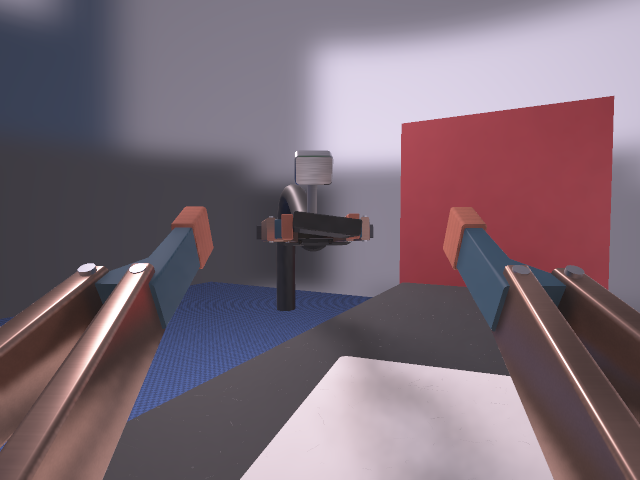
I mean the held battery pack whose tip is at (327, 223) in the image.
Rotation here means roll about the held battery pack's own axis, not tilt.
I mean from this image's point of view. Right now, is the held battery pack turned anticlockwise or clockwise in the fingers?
Clockwise

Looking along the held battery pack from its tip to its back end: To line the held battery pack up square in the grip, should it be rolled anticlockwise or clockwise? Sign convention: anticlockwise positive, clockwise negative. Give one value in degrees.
8

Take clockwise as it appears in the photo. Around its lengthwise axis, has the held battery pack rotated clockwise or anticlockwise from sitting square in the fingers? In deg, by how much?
8° clockwise

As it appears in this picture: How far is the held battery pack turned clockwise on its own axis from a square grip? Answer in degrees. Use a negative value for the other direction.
8
